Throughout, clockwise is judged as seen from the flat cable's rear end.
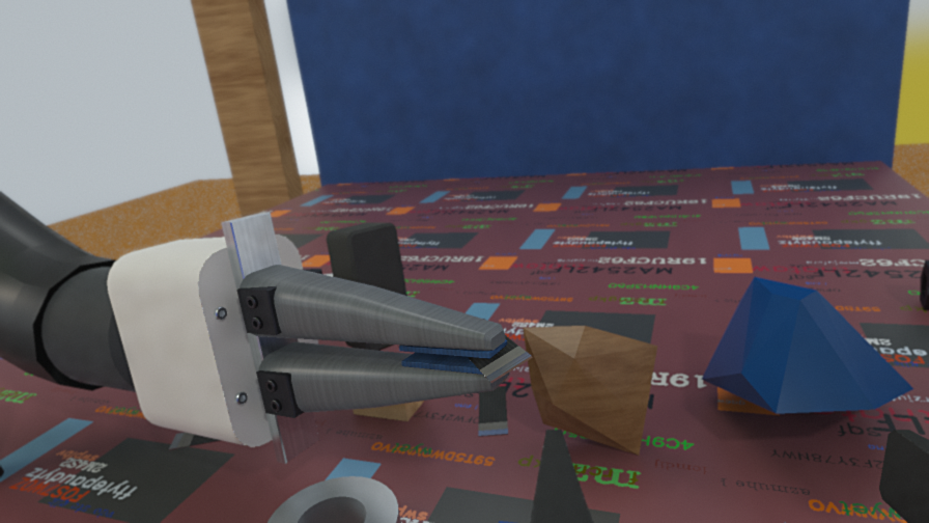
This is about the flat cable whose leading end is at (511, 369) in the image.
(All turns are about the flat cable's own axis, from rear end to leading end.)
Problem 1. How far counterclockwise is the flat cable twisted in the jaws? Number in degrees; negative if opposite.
-19
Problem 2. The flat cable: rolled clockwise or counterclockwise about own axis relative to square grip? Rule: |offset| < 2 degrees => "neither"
clockwise
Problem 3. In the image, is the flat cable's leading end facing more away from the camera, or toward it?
toward
